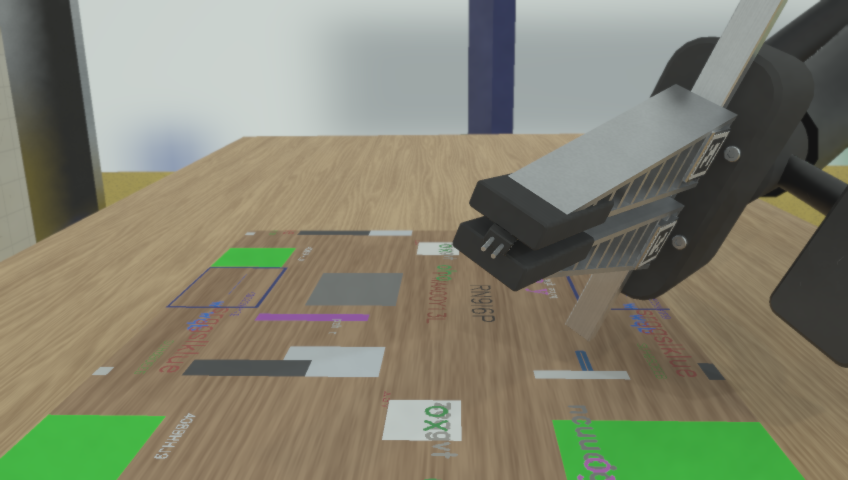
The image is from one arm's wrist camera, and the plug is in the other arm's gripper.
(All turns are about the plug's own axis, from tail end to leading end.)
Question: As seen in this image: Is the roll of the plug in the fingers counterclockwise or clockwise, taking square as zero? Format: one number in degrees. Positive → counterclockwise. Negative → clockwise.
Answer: -9
